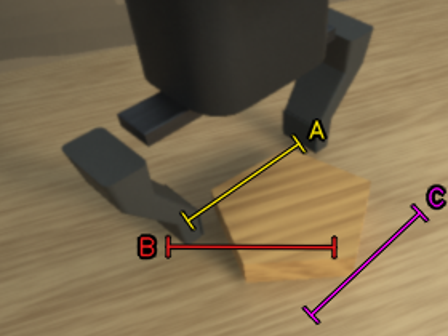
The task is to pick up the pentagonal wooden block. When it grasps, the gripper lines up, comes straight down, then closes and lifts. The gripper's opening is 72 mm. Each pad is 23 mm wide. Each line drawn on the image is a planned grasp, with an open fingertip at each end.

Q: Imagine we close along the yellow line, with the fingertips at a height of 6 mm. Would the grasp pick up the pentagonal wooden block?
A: Yes.
